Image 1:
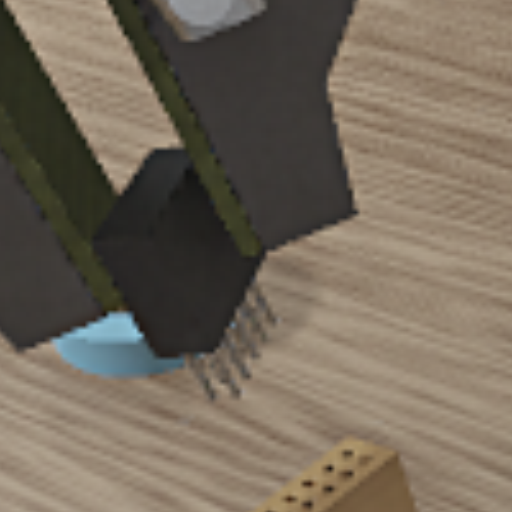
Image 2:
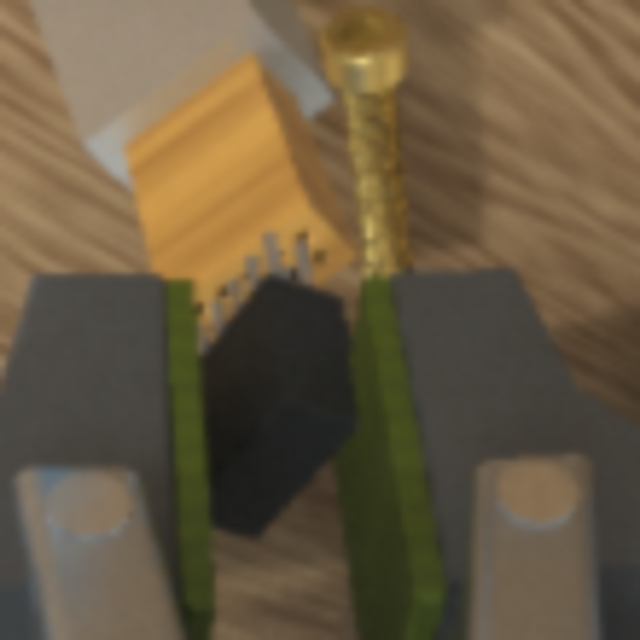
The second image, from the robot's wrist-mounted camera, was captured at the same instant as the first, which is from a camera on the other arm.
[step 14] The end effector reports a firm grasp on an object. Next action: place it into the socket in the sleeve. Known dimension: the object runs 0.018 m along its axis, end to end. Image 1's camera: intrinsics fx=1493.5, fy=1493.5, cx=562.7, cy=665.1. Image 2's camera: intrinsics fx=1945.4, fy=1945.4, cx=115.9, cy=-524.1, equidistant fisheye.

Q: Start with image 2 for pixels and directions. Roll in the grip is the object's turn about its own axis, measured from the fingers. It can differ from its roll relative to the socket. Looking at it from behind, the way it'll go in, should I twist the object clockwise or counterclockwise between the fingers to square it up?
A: counterclockwise

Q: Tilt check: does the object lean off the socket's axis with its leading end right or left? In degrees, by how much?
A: right, 8 deg

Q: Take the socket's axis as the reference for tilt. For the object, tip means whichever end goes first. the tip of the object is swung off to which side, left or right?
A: right

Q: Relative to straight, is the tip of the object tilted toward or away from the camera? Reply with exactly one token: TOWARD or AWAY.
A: TOWARD

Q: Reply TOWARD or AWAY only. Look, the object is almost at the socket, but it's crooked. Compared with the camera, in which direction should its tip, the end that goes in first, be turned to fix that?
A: AWAY

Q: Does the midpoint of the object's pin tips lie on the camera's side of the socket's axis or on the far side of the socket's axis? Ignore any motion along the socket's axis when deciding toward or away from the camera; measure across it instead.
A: camera's side

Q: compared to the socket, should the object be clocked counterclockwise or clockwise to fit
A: clockwise

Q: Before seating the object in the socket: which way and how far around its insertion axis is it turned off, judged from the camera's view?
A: counterclockwise 25°
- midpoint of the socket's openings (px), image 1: [319, 485]
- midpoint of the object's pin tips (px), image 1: [243, 359]
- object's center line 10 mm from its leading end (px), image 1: [192, 269]
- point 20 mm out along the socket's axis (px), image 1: [243, 289]
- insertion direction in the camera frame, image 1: [0.21, 0.74, 0.64]
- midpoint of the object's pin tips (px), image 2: [249, 287]
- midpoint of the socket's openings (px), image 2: [261, 284]
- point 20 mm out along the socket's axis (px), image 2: [314, 451]
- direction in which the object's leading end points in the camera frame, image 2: [-0.02, -0.35, 0.94]
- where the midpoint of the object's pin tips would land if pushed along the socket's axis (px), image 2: [224, 207]
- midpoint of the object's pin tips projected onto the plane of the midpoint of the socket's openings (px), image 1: [280, 453]

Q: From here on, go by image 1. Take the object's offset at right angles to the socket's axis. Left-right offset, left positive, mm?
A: 2.2 mm
